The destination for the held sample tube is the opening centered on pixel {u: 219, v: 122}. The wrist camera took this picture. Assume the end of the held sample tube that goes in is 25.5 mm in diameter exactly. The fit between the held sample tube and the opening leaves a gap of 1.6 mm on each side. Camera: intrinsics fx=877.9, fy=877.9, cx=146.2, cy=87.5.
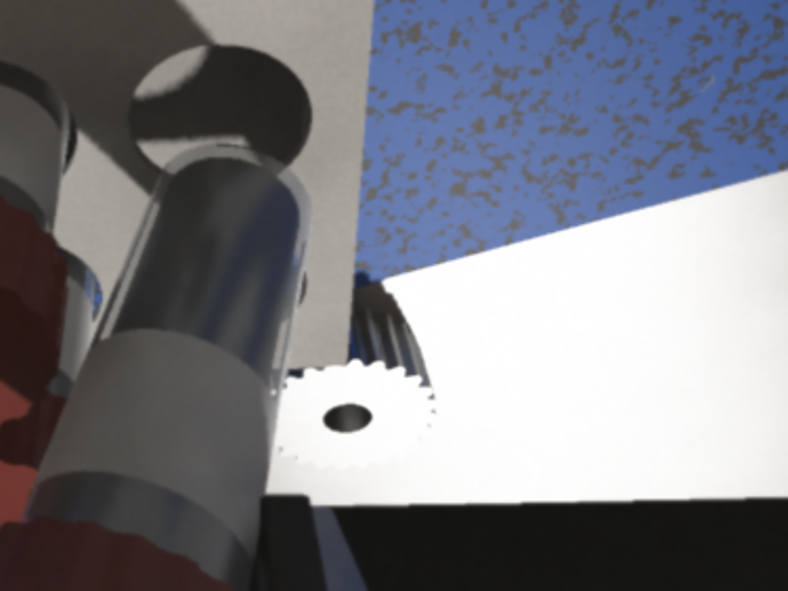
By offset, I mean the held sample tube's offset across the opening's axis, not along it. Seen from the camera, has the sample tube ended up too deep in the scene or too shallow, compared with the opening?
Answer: Too deep

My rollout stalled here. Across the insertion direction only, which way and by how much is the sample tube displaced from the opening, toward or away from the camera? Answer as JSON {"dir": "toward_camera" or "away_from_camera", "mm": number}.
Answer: {"dir": "away_from_camera", "mm": 13.1}

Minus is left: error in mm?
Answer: 1.1 mm

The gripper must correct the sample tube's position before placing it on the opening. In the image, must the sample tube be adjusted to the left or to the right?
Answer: To the left

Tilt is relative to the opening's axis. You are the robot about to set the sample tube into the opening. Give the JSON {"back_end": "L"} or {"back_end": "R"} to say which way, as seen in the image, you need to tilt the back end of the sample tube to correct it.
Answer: {"back_end": "R"}

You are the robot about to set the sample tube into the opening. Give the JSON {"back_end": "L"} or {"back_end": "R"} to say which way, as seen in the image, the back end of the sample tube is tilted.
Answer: {"back_end": "L"}
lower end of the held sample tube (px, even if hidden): (233, 203)
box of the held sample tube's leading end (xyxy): [164, 146, 305, 255]
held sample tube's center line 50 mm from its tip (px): (151, 487)
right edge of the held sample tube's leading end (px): (305, 210)
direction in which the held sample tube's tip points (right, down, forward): [0.27, -0.55, 0.79]
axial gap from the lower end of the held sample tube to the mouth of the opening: 4.3 mm
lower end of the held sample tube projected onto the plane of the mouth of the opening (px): (232, 185)
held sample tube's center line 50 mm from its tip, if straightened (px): (259, 500)
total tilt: 14 deg
